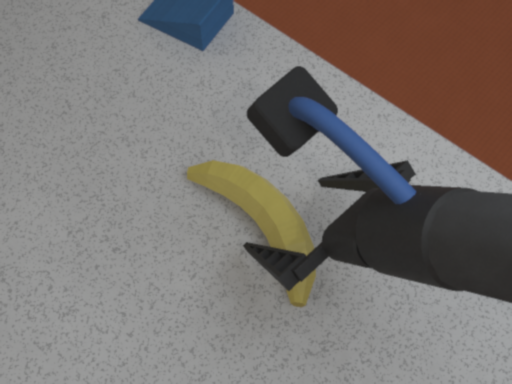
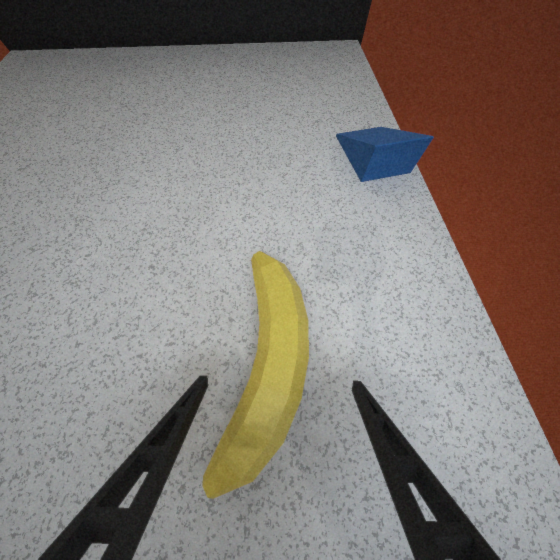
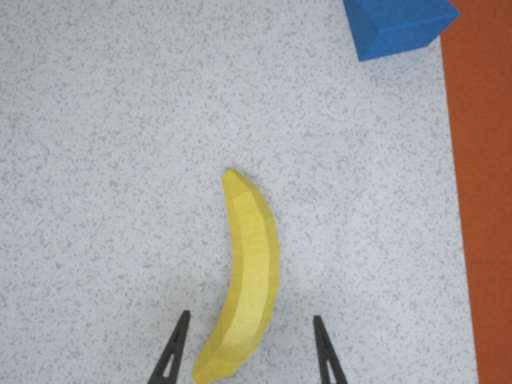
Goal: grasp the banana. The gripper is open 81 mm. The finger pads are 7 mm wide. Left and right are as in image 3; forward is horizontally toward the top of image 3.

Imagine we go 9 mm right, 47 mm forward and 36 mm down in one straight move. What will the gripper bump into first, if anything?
The table
